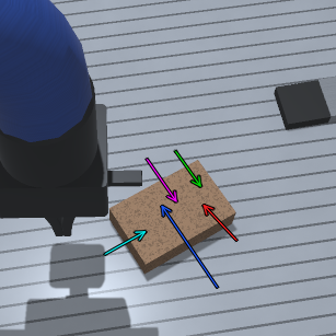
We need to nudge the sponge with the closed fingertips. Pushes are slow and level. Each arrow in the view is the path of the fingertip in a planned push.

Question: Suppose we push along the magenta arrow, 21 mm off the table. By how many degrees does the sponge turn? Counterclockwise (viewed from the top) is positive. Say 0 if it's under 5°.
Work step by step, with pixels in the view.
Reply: The push goes from (146, 159) to (176, 201).
In the view, it goes mostly down.
The center of mass is at (171, 216).
The push's line passes right of the center of mass.
Pushing down, right of the center of mass, turns it clockwise.
Answer: -19
